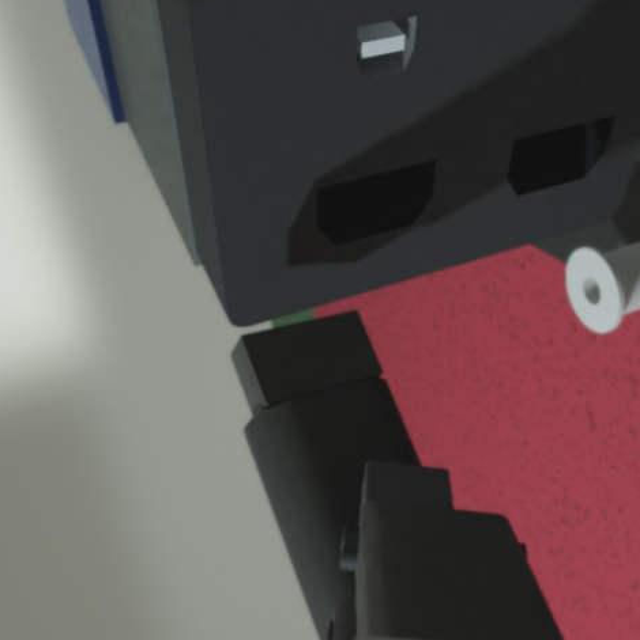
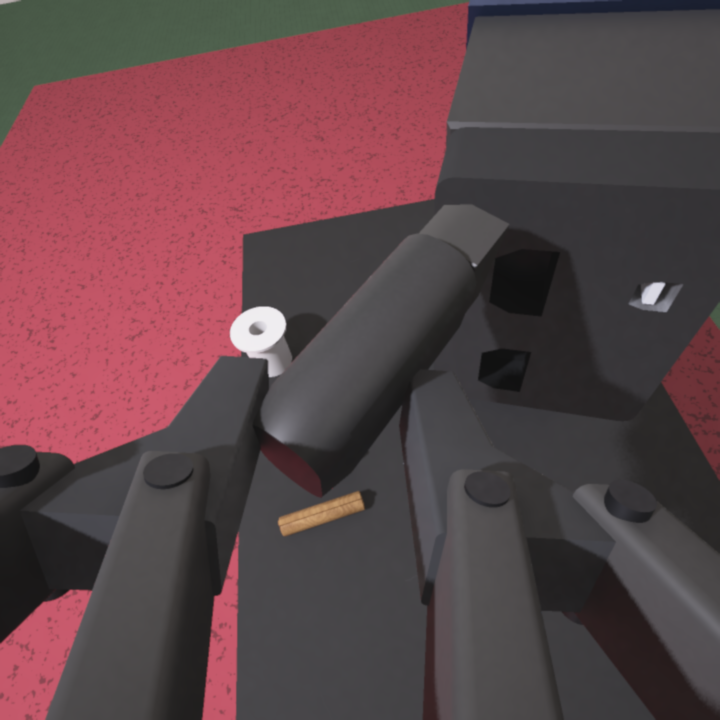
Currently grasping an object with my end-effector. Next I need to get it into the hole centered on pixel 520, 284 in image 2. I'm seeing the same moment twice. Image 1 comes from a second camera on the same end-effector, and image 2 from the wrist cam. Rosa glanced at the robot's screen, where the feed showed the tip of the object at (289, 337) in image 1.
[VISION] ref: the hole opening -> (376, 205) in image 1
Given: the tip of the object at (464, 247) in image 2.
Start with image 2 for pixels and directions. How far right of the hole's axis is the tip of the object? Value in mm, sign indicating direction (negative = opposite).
-12
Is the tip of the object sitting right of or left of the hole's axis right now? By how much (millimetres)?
left, 12 mm
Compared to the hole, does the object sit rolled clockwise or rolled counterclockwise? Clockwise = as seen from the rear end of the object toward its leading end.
clockwise
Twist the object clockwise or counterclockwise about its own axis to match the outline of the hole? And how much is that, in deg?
counterclockwise, 11 deg
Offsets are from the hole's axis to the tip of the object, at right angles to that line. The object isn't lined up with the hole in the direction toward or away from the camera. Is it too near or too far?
Too near
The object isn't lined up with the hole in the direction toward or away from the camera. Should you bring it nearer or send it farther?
Farther
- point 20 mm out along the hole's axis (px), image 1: (433, 287)
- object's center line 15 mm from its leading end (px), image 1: (323, 424)
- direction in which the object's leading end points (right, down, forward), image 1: [-0.37, -0.90, 0.23]
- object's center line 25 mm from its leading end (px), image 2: (389, 340)
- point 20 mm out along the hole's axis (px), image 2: (513, 356)
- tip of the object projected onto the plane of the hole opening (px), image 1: (265, 290)
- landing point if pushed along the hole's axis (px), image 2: (472, 208)
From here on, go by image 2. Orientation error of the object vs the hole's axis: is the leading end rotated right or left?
right
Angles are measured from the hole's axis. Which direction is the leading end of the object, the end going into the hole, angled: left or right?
right
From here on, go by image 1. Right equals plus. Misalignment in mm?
-23 mm
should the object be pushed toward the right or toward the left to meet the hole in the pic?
toward the right
